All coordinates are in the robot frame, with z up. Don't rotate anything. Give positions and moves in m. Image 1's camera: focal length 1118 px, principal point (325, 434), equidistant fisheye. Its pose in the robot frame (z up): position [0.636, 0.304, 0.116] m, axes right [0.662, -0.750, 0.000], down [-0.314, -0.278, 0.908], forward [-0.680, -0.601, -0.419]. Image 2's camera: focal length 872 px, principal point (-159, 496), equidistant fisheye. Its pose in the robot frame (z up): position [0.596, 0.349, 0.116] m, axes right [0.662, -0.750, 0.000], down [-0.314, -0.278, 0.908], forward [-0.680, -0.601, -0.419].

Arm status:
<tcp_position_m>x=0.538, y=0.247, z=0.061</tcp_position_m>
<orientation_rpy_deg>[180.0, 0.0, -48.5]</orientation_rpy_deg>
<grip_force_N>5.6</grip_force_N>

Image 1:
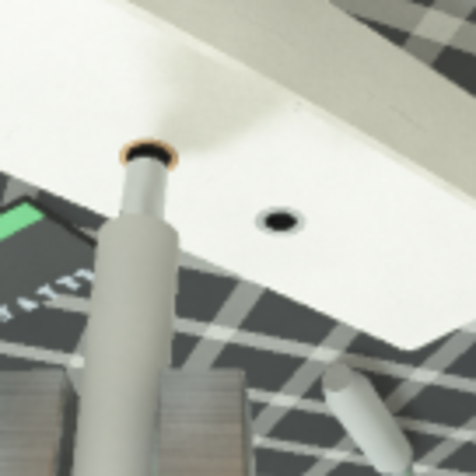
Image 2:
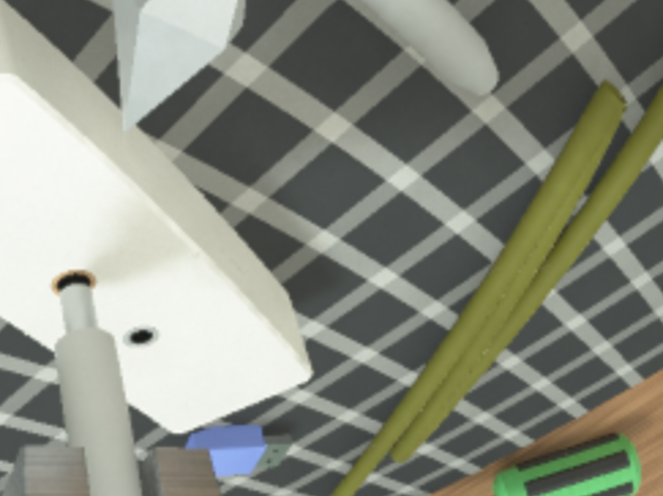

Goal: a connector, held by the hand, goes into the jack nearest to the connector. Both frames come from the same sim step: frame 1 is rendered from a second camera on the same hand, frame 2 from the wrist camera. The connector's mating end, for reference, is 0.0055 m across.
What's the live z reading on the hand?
0.061 m
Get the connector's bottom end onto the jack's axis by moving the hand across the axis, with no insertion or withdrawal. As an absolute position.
x=0.538, y=0.247, z=0.061
